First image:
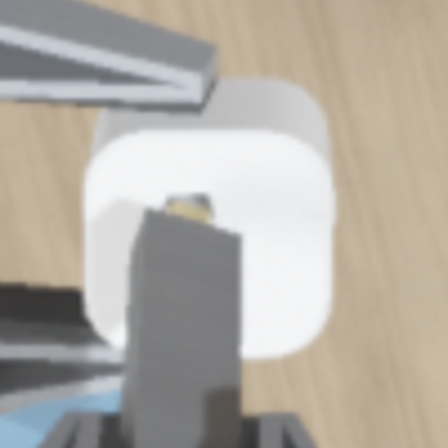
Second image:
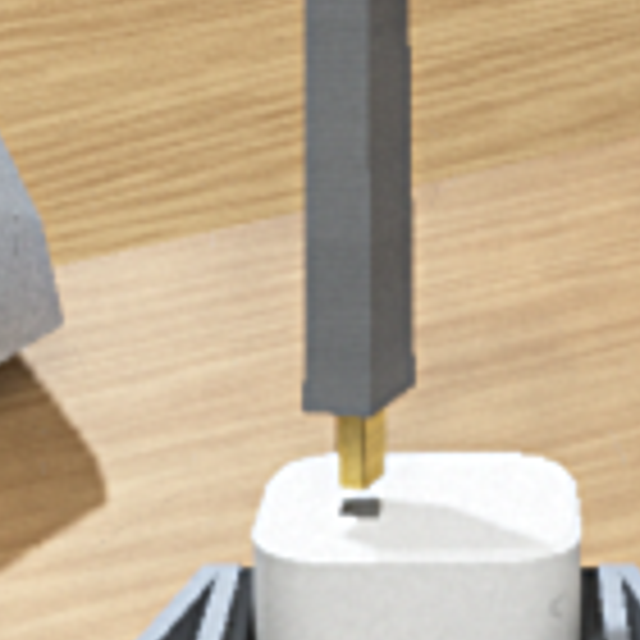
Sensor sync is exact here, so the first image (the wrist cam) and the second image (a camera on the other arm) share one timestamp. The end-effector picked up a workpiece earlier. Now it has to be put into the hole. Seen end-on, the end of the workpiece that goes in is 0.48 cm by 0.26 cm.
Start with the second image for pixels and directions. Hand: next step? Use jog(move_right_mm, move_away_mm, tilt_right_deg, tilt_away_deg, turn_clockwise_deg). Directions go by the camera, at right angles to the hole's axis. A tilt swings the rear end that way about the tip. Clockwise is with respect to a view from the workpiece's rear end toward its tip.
jog(0.0, 0.0, 0, -1, -17)
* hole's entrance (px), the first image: (188, 207)
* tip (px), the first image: (187, 216)
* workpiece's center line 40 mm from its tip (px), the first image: (180, 420)
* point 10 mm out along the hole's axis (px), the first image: (185, 250)
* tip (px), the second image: (360, 482)
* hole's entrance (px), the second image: (360, 507)
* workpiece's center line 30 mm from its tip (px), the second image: (358, 93)
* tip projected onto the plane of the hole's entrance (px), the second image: (360, 507)
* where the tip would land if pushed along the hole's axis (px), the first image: (188, 207)
